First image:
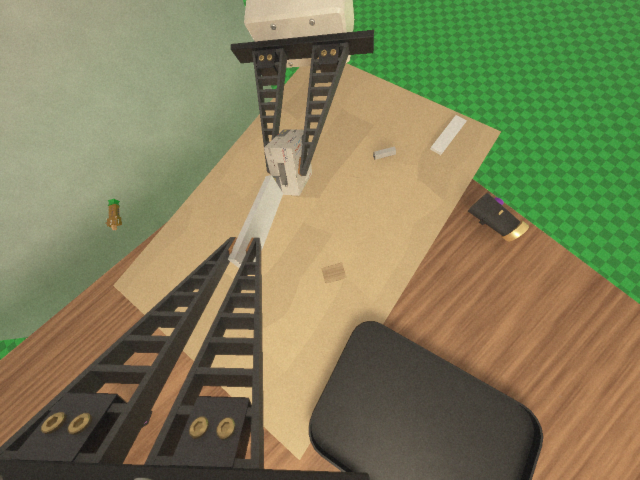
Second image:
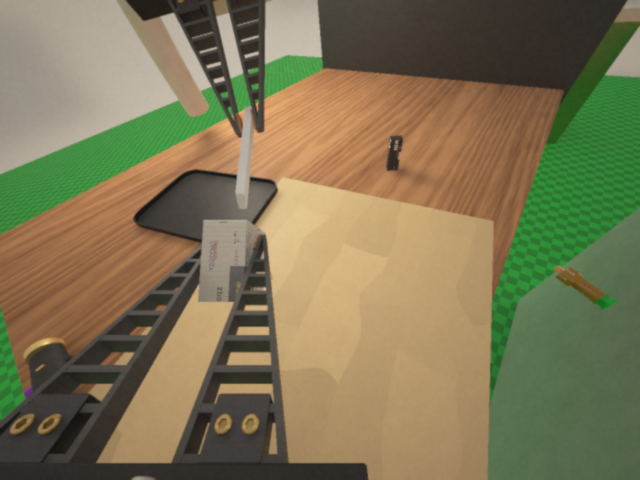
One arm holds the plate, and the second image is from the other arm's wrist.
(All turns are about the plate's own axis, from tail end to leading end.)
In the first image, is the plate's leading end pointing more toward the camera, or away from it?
away

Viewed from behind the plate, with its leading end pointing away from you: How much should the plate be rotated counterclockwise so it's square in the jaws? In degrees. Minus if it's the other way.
-19.0

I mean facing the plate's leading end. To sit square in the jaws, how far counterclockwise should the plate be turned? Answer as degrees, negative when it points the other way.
19.0
